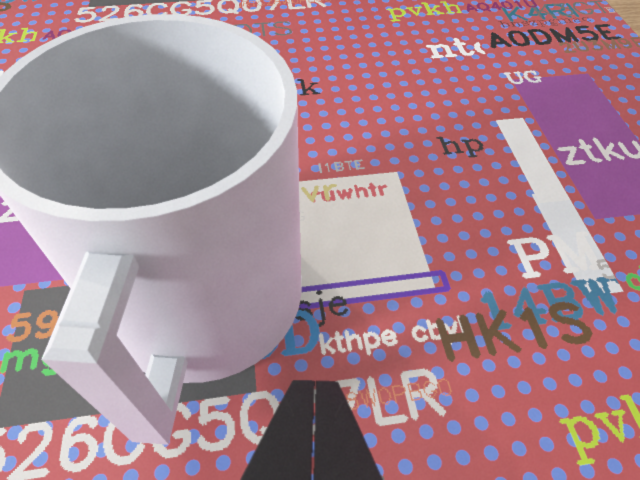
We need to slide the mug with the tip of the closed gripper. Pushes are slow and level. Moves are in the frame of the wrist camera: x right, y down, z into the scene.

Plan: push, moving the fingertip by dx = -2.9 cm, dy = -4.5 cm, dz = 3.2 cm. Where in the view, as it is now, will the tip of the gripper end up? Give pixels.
(230, 225)

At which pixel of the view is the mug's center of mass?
(180, 240)

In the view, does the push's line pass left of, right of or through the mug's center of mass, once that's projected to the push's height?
Right of it

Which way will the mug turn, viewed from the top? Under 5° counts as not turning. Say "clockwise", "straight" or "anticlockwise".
anticlockwise

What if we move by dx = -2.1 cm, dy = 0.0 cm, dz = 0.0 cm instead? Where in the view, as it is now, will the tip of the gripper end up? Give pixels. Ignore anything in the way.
(238, 388)
